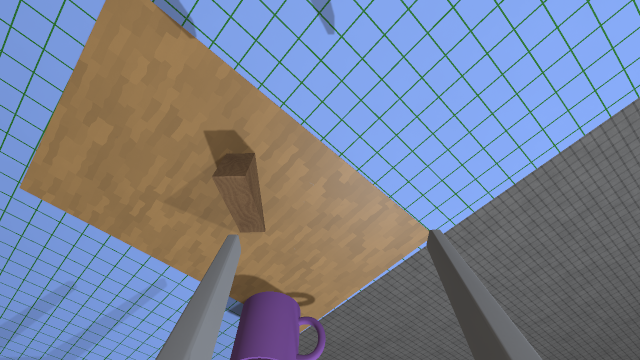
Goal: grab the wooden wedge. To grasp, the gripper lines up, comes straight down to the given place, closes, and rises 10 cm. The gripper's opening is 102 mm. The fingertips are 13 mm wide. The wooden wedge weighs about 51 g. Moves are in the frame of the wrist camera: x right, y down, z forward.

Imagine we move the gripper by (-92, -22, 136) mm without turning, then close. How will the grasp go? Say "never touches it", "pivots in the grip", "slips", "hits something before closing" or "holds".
holds

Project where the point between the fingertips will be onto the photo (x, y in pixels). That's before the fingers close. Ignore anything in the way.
(235, 190)

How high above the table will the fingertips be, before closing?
33 mm
